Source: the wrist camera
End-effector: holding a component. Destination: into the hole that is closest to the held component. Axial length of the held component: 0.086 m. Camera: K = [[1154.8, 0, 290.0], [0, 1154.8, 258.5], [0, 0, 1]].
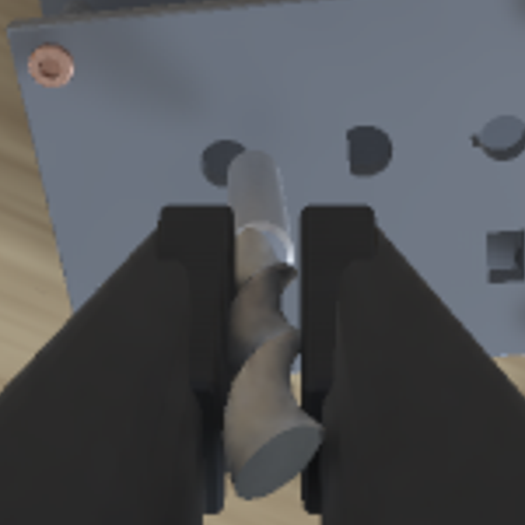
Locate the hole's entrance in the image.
(226, 164)

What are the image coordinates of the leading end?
(253, 174)

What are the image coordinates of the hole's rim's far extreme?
(224, 187)

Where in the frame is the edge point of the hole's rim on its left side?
(200, 161)

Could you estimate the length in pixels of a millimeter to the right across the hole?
6.9

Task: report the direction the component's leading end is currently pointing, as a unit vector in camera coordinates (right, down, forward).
[-0.05, -0.29, 0.95]

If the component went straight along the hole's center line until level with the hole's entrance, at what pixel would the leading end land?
(255, 151)

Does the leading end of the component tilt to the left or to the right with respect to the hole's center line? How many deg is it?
2° left

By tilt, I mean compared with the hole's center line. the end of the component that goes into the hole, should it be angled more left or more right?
right

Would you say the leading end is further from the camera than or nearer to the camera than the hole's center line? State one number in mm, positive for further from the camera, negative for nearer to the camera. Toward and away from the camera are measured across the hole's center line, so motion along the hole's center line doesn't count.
-3

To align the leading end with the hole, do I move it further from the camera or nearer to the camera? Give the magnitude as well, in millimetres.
3 mm further

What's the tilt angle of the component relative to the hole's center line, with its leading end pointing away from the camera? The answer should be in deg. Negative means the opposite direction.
13

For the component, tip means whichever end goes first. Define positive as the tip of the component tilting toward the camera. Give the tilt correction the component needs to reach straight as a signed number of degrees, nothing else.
13
